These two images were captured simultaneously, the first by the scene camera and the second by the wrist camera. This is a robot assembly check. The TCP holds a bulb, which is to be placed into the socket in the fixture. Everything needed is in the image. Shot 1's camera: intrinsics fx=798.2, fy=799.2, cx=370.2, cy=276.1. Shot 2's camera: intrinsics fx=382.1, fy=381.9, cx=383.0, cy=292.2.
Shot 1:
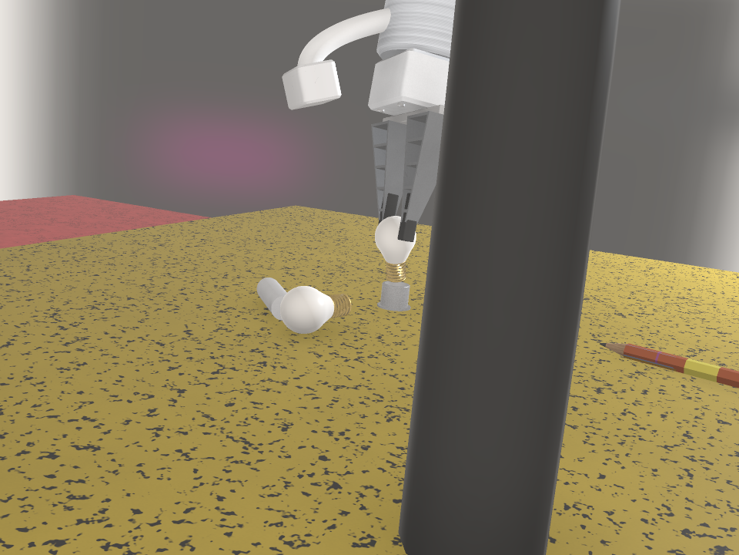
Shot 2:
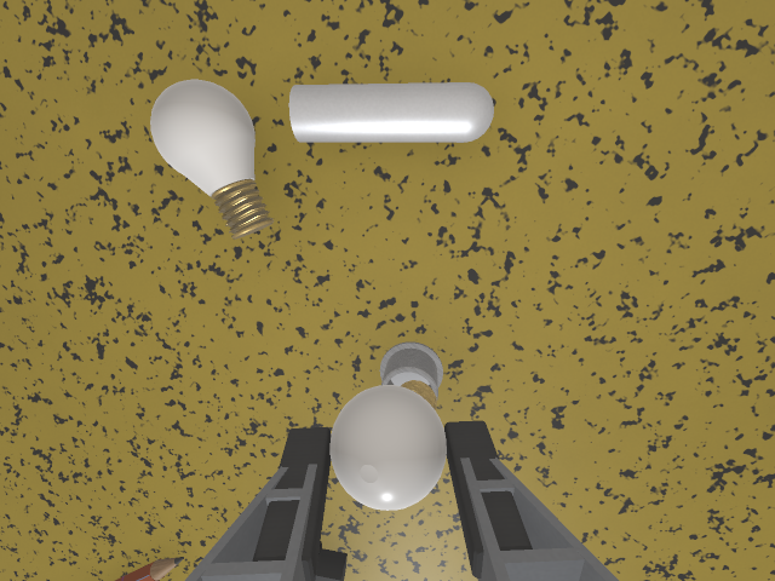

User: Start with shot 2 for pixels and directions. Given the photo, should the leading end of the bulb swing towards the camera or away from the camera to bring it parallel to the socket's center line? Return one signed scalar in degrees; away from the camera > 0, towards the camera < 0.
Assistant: -11
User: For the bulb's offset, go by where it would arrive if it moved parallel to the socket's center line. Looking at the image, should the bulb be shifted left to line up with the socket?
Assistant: Yes
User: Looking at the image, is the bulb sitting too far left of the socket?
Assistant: No
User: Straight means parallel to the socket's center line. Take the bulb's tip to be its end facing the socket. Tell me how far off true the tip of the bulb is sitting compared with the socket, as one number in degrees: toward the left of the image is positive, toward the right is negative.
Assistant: -11°
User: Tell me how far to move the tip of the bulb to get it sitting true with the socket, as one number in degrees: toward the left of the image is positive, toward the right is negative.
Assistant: 11°
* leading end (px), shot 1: (396, 278)
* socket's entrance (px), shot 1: (396, 283)
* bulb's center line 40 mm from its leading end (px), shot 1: (395, 223)
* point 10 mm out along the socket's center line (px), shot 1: (397, 269)
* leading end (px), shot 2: (416, 401)
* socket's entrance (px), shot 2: (408, 393)
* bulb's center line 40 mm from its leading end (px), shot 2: (375, 463)
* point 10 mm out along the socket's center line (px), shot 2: (407, 411)
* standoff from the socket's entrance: 3 mm
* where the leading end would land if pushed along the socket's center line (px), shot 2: (416, 395)
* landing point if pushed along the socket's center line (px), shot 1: (395, 283)
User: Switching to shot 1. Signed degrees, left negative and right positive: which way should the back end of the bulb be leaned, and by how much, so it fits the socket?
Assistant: +6°
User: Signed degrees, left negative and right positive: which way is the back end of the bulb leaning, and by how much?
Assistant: -6°
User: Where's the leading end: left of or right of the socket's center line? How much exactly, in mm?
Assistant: 0 mm
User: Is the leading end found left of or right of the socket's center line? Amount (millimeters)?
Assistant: 0 mm
